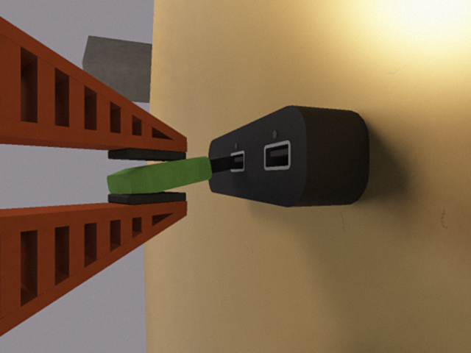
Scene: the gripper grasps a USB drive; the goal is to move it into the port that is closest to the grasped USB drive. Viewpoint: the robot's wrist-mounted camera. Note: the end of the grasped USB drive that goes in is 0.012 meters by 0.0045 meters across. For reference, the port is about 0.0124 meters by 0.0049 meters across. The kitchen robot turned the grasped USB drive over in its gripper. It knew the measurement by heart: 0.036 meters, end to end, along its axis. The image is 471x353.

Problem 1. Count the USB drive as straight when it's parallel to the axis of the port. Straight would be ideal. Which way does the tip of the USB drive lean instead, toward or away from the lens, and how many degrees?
Away from the lens, 27°
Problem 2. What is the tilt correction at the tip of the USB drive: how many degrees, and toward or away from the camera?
27° toward the camera
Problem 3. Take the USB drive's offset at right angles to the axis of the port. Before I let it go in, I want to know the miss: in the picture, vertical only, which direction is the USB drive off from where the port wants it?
Down
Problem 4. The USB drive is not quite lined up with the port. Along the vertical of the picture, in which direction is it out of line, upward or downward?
Downward
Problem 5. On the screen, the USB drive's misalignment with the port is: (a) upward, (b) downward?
(b) downward
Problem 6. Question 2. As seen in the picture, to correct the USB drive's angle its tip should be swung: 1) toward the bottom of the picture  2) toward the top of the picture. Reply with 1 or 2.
1
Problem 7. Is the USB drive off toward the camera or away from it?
away
